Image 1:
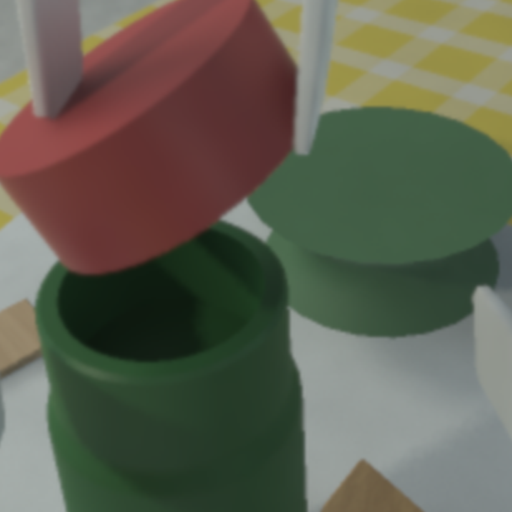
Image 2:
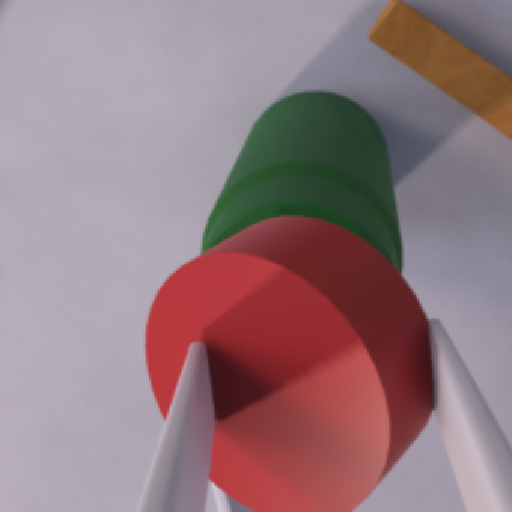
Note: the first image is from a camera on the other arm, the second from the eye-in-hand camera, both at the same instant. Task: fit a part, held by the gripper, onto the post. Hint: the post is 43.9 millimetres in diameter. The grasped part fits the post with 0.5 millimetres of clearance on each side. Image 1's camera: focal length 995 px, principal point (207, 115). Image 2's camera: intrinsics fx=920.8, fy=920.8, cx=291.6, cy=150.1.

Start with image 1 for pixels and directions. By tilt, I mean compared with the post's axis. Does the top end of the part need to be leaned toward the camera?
Yes
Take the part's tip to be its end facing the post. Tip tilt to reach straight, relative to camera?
10° away from the camera.
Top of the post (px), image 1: (160, 286)
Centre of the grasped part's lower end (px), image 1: (183, 168)
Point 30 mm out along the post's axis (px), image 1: (141, 138)
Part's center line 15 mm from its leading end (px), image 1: (131, 94)
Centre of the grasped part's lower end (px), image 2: (316, 342)
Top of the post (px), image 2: (294, 302)
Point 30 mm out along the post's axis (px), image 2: (284, 371)
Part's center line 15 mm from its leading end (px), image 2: (271, 379)
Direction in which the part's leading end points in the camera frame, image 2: [0.53, -0.26, 0.81]
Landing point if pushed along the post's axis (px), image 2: (320, 291)
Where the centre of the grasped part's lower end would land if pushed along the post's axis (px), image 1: (195, 282)
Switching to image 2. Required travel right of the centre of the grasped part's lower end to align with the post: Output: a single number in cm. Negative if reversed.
-0.5
